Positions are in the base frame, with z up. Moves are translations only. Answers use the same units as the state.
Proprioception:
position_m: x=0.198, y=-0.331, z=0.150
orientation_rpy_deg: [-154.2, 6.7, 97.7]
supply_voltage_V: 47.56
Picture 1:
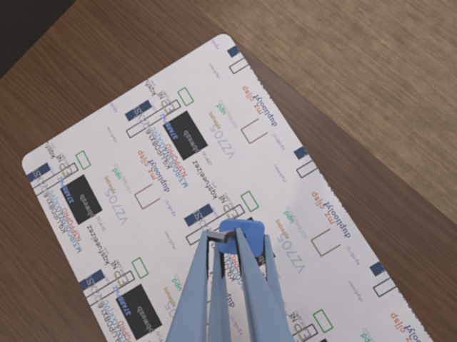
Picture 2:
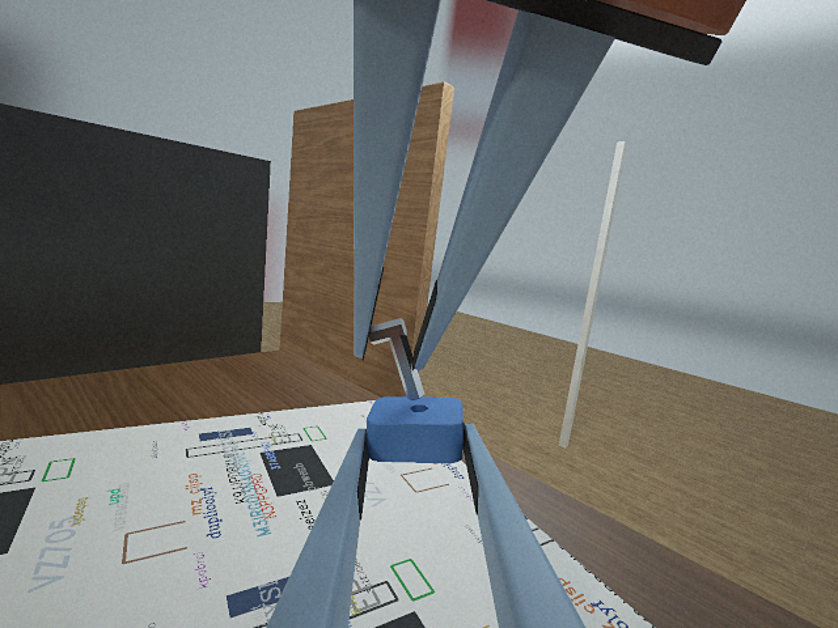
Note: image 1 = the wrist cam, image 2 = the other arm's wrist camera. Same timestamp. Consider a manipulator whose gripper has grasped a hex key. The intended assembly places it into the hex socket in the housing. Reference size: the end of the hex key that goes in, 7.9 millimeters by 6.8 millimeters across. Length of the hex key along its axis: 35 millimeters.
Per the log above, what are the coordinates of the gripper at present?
x=0.198, y=-0.331, z=0.150
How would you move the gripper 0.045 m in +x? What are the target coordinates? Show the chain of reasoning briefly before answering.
Now at x=0.198, y=-0.331, z=0.150
Move by x=0.045, y=0.000, z=0.000
x: 0.198 + 0.045 = 0.243
y: -0.331 + 0.000 = -0.331
z: 0.150 + 0.000 = 0.150
Answer: x=0.243, y=-0.331, z=0.150
